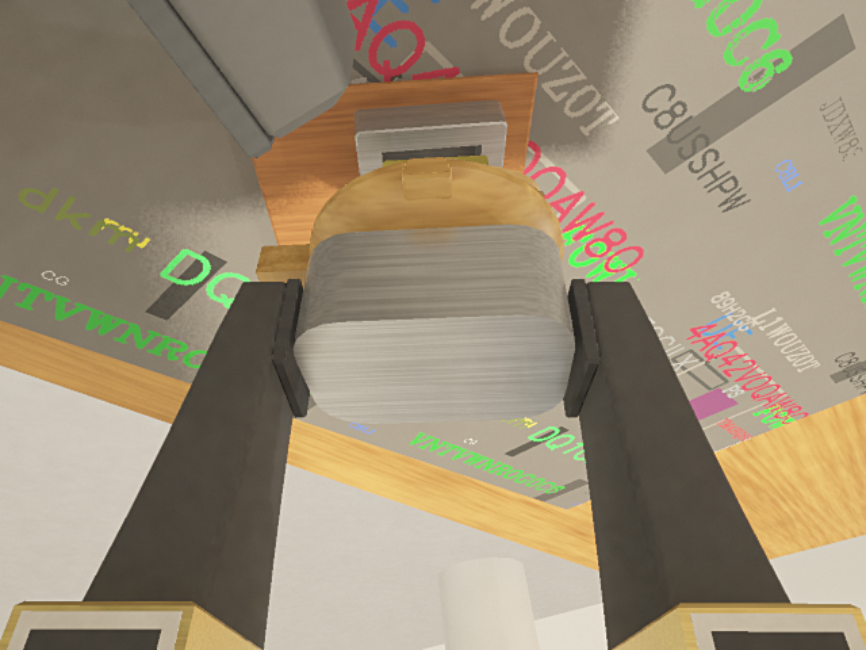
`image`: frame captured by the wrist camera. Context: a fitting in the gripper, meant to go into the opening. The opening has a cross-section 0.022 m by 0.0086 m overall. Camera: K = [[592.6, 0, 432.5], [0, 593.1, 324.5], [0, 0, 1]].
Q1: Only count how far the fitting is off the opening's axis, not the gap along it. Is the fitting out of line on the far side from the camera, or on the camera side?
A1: On the camera side, 3.8 mm.
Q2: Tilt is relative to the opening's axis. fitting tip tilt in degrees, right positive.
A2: 7
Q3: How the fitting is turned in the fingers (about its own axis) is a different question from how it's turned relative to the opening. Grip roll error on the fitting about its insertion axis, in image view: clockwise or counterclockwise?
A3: counterclockwise
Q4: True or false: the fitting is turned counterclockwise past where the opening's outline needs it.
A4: True
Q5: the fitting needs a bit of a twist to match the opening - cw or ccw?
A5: cw
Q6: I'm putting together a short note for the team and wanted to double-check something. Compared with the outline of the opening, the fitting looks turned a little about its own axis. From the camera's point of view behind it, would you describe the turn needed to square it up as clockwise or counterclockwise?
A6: Clockwise
